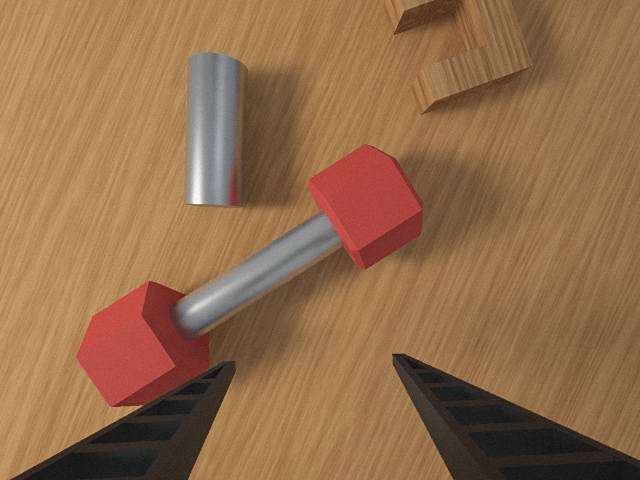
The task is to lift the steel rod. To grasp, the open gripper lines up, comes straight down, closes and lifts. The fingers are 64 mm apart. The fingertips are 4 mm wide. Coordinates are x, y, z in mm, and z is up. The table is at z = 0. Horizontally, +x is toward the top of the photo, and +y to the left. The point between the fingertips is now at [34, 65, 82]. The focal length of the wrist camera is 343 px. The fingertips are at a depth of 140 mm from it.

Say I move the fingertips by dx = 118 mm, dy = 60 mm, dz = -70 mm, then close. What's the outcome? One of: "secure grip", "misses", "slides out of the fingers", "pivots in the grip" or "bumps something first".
secure grip

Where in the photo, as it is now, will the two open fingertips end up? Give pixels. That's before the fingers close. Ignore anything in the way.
[157, 122] and [266, 119]

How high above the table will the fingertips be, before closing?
12 mm
